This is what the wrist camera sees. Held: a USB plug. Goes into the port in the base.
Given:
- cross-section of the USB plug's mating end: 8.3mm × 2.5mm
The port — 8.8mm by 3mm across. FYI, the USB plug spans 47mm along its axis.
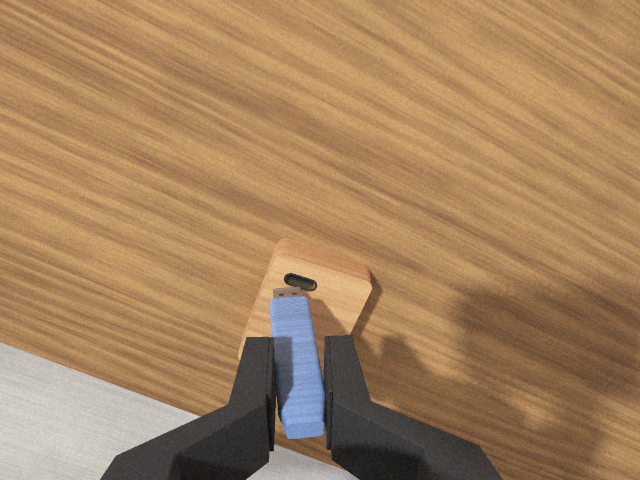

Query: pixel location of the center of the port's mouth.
(300, 282)
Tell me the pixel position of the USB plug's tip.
(287, 290)
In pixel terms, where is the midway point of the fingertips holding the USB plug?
(299, 365)
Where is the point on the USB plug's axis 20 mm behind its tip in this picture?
(293, 339)
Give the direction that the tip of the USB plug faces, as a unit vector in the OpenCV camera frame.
[-0.14, -0.55, 0.83]
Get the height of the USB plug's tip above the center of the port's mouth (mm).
2
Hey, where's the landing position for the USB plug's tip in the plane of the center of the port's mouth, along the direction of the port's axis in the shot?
(287, 285)
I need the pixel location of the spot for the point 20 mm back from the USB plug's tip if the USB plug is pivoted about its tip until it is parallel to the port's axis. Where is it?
(282, 333)
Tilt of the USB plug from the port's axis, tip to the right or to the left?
Left
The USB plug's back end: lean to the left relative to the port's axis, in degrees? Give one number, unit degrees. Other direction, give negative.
-8
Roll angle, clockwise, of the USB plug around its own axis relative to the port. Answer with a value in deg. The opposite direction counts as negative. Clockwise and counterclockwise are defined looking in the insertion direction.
-20
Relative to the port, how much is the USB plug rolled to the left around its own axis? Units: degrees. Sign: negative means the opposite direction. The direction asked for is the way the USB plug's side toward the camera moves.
20
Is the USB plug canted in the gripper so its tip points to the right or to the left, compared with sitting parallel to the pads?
Left
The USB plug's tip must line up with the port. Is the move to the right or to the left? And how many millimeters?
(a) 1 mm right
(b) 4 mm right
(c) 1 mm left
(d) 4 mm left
b
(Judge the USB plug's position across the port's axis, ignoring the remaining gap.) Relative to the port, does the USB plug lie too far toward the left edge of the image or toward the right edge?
It lies too far toward the left edge.
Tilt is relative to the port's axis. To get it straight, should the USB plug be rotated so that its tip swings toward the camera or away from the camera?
Away from the camera
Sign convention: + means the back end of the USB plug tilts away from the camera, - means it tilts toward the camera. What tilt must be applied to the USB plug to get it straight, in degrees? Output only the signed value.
-6
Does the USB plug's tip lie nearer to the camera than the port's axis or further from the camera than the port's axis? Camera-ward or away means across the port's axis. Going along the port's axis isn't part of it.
Further
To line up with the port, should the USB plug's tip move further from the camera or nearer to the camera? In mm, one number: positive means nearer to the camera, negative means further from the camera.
2
